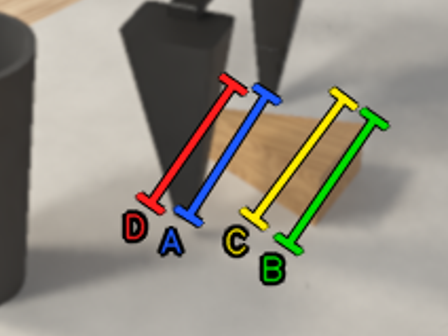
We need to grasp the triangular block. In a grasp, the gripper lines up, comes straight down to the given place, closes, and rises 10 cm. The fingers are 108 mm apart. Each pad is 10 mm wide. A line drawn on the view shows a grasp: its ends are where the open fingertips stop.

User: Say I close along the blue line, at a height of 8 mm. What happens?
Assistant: It's held firmly, and lifts cleanly.
